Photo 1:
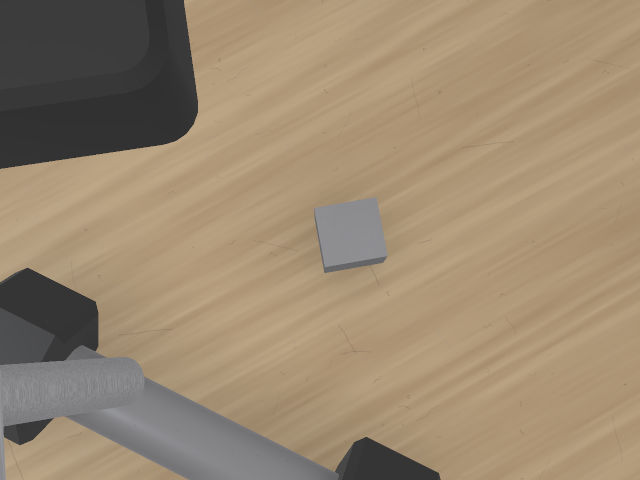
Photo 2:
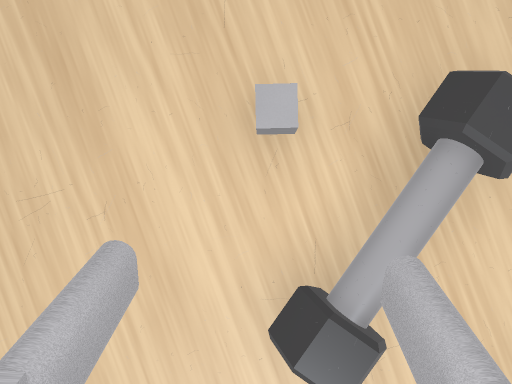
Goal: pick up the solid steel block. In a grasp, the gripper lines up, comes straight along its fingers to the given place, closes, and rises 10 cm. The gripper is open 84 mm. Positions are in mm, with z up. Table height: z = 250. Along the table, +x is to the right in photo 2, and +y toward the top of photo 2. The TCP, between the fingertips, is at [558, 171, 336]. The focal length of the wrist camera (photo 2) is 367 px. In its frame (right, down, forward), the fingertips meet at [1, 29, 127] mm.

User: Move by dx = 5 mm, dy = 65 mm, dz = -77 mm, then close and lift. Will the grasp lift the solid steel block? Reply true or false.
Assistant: true

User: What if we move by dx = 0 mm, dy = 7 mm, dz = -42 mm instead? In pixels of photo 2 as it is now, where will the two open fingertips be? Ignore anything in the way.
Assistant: [169, 235] and [352, 245]

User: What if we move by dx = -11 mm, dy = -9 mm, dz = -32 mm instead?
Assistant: [139, 274] and [333, 284]

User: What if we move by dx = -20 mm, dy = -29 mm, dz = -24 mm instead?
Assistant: [111, 326] and [314, 338]

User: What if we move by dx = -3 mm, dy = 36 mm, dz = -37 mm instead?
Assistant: [159, 170] and [348, 179]
